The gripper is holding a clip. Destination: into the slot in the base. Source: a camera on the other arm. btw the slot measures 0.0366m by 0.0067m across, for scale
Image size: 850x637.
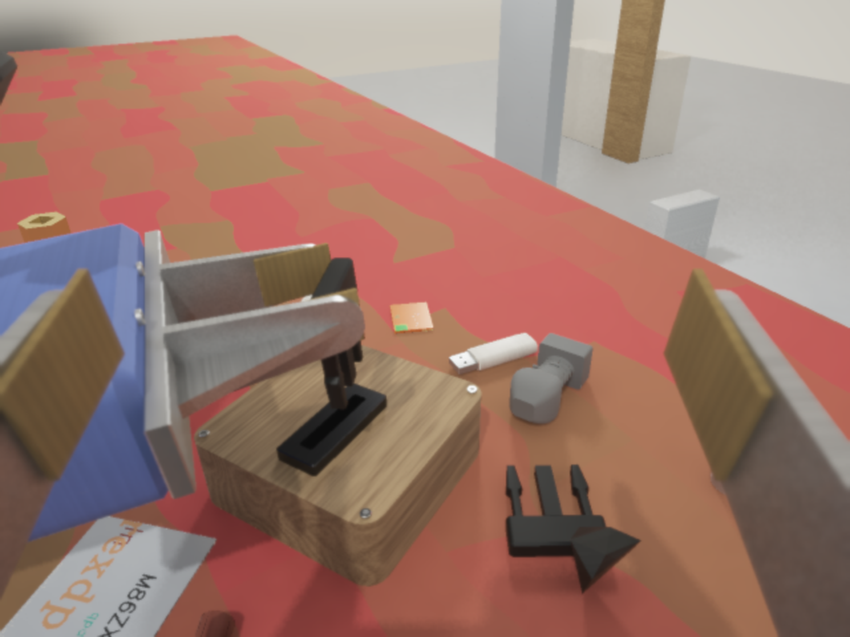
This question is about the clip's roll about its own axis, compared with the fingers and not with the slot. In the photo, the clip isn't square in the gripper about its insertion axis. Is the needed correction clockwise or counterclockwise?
Counterclockwise
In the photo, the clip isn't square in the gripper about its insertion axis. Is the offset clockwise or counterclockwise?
Clockwise
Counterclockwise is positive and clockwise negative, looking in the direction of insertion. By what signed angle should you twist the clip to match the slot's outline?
-24°
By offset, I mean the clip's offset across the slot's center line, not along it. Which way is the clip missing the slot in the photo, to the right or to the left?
It's missing it to the right.
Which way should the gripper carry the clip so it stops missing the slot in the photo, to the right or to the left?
It should carry it to the left.
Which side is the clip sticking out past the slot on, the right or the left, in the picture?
right
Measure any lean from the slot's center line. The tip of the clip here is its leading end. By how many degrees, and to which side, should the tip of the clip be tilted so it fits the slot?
4° to the left
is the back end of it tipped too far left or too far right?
left
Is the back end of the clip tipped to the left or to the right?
left
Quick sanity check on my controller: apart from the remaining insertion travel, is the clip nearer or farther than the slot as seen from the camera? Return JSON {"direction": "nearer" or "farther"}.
{"direction": "nearer"}
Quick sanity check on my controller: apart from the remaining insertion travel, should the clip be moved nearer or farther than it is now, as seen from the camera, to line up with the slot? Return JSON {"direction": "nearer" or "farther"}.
{"direction": "farther"}
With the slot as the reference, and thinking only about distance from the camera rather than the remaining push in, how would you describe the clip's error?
Closer to the camera than the target
